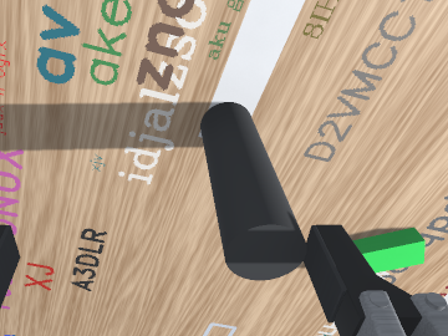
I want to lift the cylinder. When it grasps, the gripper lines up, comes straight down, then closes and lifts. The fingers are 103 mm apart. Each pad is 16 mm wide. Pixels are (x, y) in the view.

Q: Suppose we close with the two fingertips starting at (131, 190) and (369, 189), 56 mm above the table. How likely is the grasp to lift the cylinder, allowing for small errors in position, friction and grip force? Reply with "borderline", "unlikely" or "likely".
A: likely
